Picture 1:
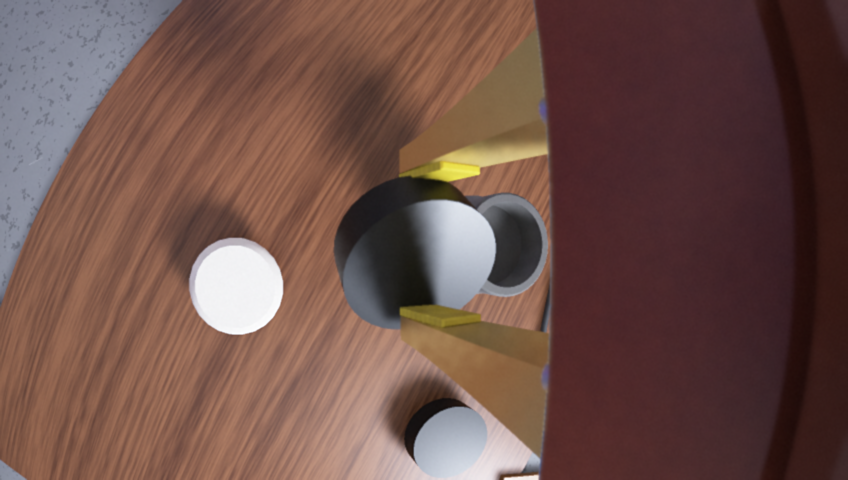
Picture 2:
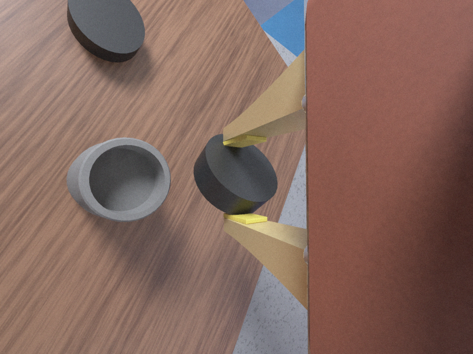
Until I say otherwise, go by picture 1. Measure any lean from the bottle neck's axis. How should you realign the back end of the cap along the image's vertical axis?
Tilt it up
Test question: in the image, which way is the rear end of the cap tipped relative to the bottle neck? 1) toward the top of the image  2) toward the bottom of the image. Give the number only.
2
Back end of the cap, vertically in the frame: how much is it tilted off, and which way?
34°, down
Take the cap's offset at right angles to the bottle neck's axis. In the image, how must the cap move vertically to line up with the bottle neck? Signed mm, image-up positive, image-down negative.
-1.3 mm
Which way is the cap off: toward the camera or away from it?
Toward the camera, 44.8 mm.
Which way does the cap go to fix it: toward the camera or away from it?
Away from the camera, 44.8 mm.
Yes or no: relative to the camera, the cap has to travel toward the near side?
No
